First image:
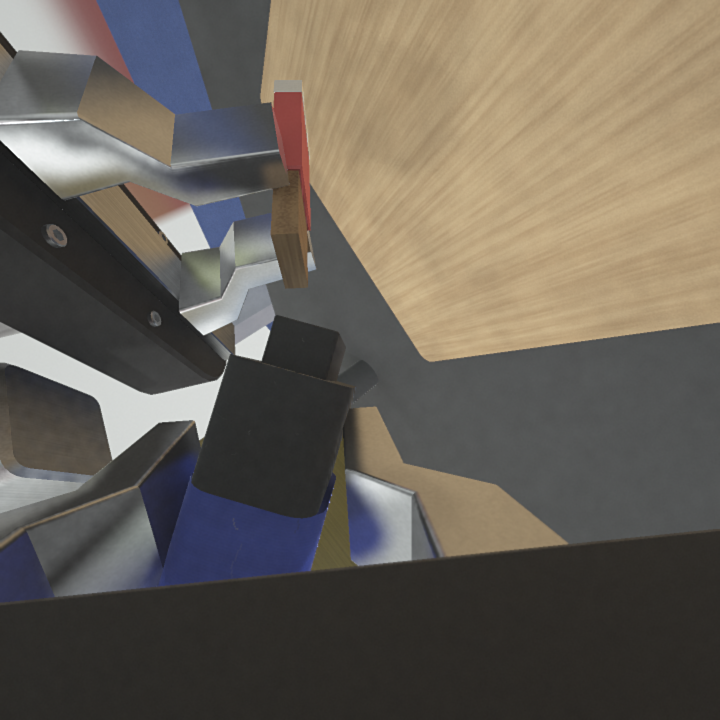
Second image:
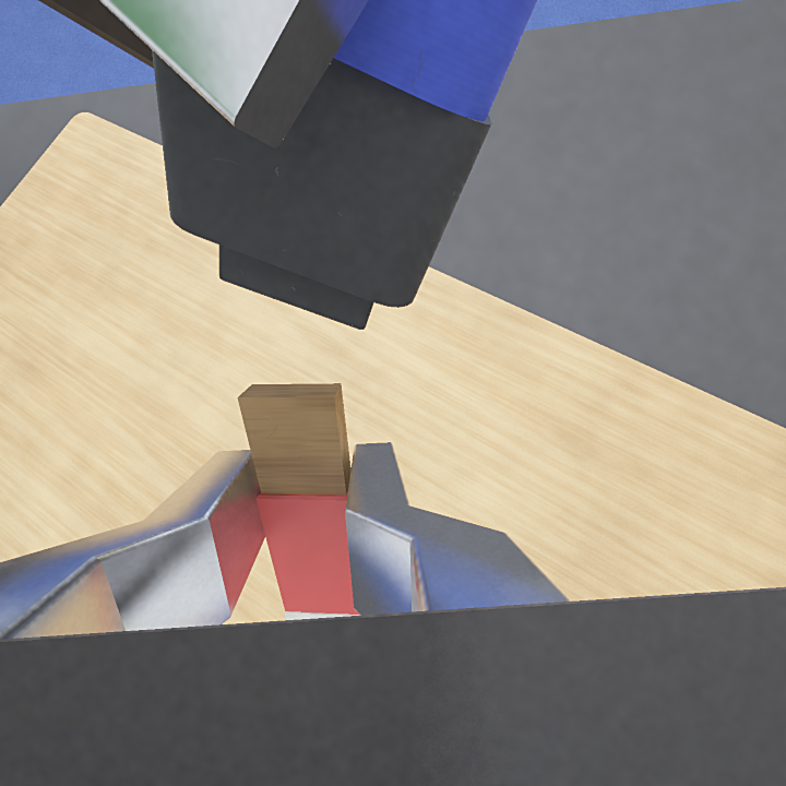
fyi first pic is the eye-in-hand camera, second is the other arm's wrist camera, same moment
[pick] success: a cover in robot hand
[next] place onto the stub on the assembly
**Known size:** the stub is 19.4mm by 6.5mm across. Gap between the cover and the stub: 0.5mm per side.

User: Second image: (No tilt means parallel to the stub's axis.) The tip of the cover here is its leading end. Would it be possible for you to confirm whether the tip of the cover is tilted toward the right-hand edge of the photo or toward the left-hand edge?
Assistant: It is tilted toward the left-hand edge.
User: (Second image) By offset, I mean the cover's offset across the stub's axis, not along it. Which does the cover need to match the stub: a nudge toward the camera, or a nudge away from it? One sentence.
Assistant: It needs a nudge toward the camera.
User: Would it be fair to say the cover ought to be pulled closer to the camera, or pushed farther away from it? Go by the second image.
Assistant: pulled
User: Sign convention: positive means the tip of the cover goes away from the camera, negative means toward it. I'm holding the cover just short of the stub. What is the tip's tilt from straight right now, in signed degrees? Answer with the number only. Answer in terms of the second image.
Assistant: 28
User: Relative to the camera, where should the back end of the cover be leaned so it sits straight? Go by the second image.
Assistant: Away from the camera
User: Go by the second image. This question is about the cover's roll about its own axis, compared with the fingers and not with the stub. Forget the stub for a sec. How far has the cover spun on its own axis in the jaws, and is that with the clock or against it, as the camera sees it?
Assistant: 4 degrees against the clock
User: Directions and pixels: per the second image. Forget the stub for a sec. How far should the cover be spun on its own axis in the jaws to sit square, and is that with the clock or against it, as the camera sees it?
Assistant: 4 degrees with the clock
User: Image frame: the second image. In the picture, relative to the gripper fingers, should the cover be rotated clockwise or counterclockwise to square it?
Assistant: It should be rotated clockwise.
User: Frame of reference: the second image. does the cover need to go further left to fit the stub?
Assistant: yes
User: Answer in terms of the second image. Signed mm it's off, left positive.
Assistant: -5.8 mm
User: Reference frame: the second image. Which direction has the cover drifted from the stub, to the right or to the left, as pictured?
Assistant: It has drifted to the right.
